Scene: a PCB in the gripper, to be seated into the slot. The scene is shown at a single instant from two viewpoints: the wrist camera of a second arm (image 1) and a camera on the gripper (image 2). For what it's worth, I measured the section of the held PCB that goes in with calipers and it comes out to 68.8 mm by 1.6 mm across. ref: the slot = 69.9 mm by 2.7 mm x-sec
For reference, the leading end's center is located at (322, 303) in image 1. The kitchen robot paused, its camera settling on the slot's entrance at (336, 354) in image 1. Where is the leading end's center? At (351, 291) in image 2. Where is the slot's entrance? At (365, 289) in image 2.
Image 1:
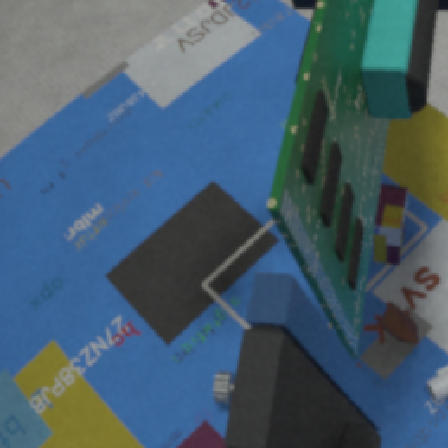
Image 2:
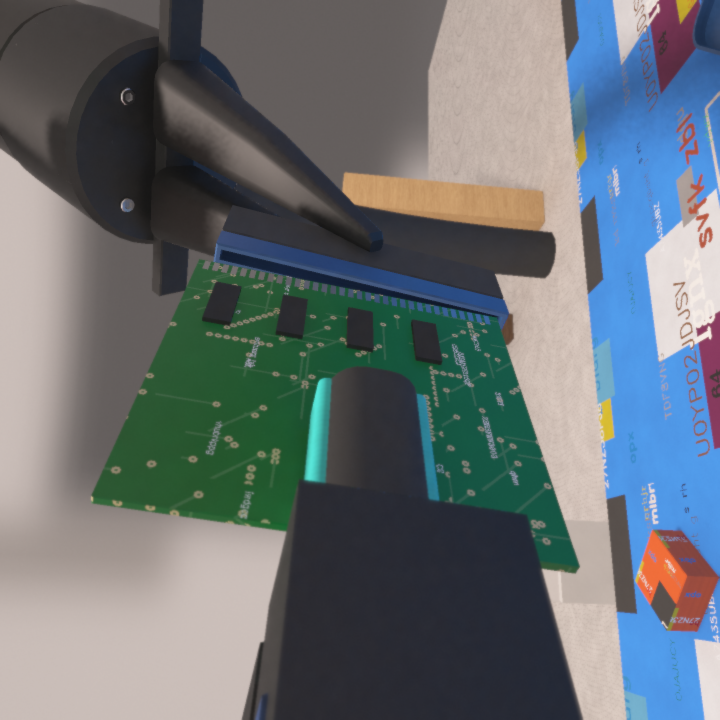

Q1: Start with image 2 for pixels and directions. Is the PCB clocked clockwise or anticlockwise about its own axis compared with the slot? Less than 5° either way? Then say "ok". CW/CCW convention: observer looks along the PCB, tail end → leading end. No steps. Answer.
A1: ok
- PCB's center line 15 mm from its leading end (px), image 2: (351, 327)

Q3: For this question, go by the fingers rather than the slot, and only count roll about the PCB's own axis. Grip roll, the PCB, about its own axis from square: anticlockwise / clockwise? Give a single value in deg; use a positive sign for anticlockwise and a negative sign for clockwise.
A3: 0
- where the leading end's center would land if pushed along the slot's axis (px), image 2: (352, 275)
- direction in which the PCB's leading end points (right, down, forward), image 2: [0.00, -0.58, 0.81]
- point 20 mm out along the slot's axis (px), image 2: (365, 335)

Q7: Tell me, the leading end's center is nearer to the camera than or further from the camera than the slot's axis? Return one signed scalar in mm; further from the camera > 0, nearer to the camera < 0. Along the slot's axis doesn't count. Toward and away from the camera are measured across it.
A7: -4

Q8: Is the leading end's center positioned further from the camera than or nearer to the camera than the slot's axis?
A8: nearer
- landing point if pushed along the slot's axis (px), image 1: (316, 346)
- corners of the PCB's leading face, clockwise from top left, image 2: (205, 259), (491, 316), (489, 321), (205, 266)
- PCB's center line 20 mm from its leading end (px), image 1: (338, 203)

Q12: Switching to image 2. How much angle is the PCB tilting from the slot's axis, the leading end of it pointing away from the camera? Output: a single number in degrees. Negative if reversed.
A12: 0

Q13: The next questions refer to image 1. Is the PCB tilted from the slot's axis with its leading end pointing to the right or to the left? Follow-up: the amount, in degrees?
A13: 0°
